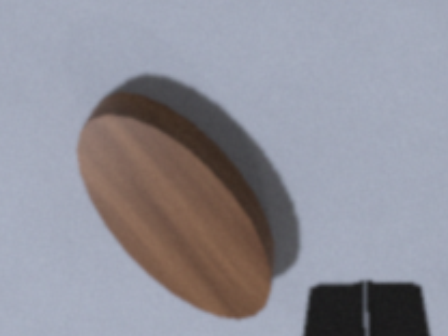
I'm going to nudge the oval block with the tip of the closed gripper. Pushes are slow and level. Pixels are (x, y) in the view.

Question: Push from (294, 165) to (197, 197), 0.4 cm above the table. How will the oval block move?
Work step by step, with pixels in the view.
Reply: In the view, it goes mostly left.
The center of mass is at (182, 209). Projected to the push's height, it's at (184, 202).
The push's line passes through the center of mass.
Pushing left, through the center of mass, slides it with almost no turn.
Answer: It slides along with almost no turn.
